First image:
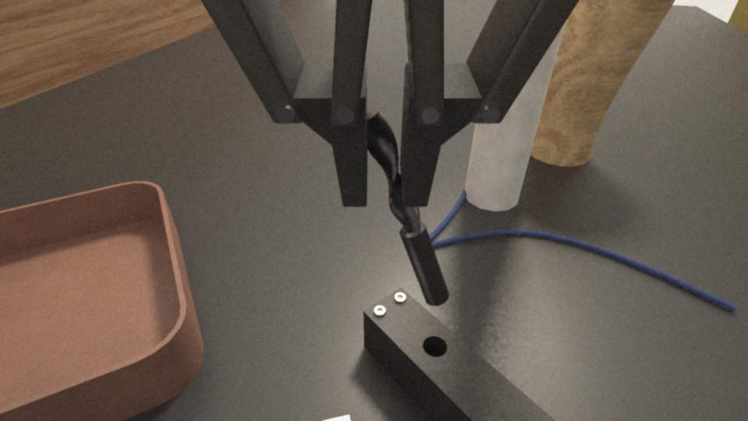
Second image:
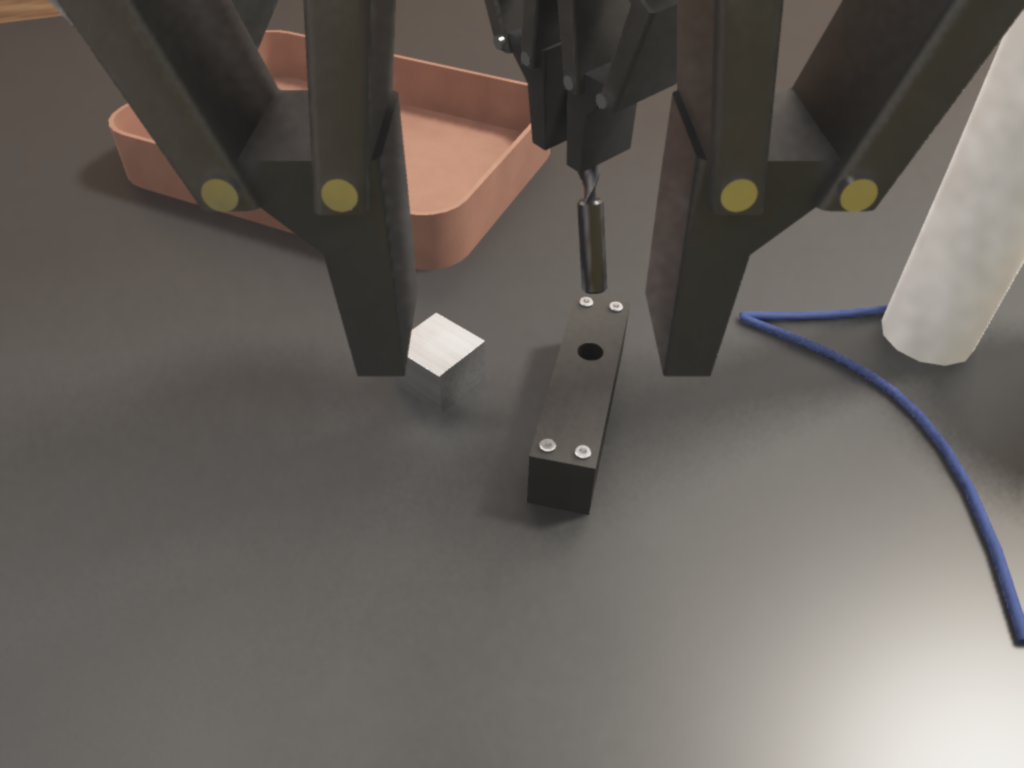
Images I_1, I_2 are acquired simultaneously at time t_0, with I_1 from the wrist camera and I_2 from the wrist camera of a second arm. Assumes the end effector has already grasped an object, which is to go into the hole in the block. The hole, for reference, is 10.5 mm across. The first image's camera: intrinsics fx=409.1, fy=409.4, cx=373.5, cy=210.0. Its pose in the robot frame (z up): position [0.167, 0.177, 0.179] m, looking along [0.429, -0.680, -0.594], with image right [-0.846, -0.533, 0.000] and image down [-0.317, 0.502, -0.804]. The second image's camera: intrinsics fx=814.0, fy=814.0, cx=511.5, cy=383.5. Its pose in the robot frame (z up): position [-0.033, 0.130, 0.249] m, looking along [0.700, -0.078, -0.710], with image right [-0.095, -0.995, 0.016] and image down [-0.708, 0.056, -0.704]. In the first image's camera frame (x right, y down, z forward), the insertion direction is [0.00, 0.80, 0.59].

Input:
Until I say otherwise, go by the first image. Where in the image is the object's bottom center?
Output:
(437, 298)
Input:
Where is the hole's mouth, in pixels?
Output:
(434, 346)
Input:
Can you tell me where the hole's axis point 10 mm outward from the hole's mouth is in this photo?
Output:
(437, 331)
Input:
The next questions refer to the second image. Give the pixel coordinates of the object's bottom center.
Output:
(594, 290)
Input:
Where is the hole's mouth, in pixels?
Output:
(590, 351)
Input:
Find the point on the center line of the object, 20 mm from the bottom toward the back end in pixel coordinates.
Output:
(592, 238)
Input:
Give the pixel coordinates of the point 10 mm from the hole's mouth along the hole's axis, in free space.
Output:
(592, 332)
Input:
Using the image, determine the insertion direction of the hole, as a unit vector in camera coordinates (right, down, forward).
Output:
[-0.02, 0.70, 0.71]
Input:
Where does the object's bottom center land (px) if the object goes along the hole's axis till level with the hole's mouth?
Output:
(588, 349)
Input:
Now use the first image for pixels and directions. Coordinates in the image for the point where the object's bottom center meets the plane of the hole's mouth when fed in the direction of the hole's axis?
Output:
(431, 346)
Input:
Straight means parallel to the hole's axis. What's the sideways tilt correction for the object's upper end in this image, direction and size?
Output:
Right, 20.9°
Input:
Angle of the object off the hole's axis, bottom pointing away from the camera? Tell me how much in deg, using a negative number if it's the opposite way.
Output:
-2.7
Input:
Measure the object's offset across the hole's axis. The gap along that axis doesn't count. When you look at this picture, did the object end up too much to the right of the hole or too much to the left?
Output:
left
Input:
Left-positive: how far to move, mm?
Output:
-1.5 mm
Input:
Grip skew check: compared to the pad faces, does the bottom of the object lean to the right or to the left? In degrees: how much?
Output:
19.6 degrees right
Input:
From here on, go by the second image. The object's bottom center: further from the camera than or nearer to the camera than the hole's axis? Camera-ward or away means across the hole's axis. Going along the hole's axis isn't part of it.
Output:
further
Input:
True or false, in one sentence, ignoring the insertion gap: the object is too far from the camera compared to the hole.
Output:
True, it is too far from the camera.
